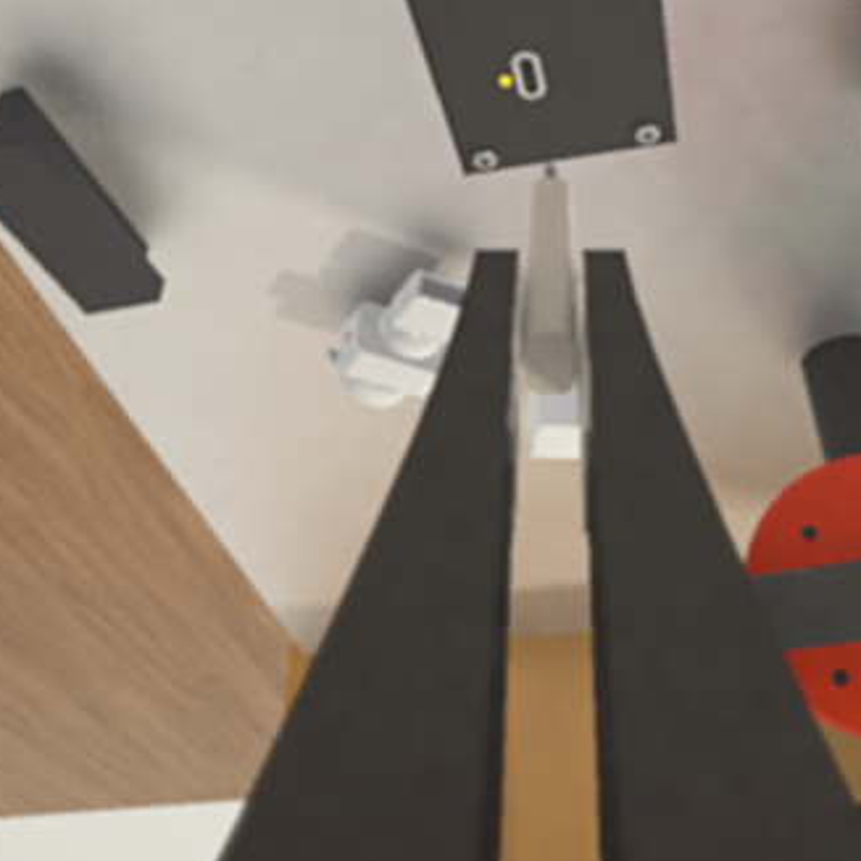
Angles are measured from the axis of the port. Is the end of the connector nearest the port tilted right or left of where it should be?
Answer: right
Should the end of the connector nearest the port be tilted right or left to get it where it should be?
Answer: left
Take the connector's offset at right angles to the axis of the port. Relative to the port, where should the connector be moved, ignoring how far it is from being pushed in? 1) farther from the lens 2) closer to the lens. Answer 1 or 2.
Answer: 2
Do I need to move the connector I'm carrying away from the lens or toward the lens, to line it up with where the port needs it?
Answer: I need to move it toward the lens.
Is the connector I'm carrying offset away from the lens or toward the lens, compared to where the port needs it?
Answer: It's offset away from the lens.
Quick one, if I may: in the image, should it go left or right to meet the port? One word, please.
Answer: left
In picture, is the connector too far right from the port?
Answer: Yes
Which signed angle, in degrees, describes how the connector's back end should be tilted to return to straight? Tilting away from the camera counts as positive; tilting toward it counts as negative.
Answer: +18.9°
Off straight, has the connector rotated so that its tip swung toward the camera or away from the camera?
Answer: Away from the camera
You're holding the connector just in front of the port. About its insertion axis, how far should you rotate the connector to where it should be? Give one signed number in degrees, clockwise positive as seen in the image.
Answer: -8.2°
